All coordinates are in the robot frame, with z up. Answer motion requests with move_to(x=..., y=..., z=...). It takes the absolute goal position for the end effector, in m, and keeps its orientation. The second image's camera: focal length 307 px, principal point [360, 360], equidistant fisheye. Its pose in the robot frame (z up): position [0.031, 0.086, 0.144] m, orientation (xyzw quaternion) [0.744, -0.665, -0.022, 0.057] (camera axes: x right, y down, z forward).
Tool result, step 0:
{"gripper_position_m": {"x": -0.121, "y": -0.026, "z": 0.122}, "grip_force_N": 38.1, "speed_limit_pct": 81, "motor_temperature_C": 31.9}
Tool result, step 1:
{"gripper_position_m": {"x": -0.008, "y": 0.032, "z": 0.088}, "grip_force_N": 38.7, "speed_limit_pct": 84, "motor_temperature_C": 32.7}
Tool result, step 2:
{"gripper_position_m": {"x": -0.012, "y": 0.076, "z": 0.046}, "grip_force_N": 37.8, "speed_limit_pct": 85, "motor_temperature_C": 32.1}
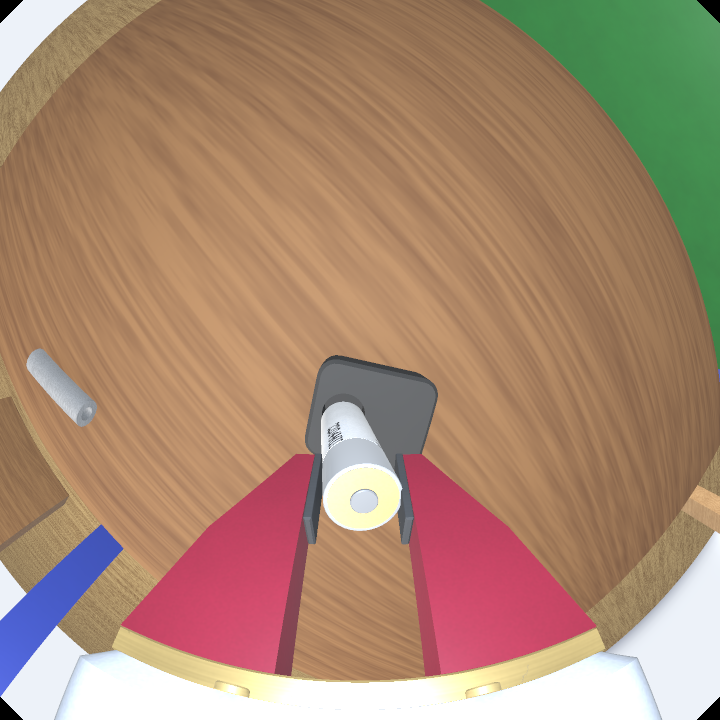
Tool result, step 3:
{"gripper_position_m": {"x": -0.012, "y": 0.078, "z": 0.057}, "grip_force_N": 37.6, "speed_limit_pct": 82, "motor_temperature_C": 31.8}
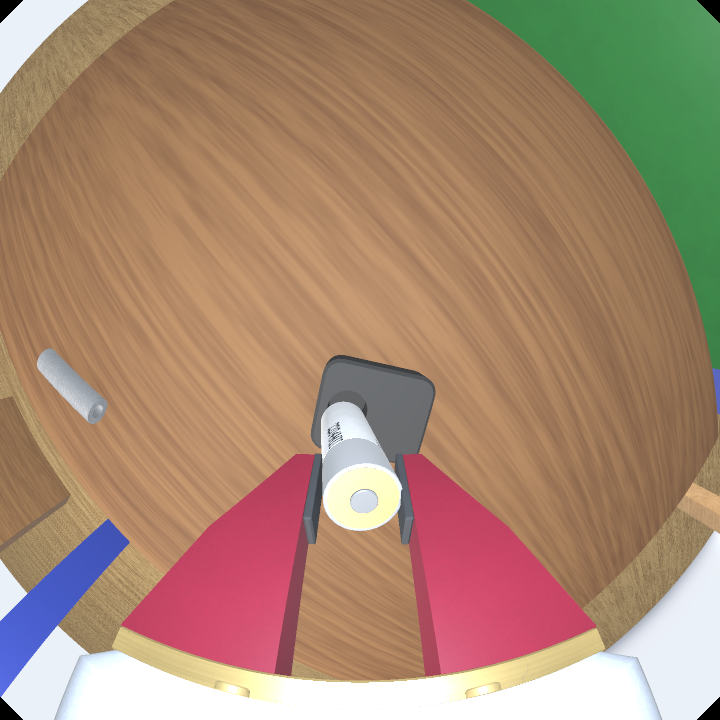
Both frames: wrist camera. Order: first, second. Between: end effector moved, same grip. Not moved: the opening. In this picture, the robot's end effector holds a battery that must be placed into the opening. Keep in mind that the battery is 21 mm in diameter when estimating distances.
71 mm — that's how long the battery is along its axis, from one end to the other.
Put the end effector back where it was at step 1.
move_to(x=-0.008, y=0.032, z=0.088)
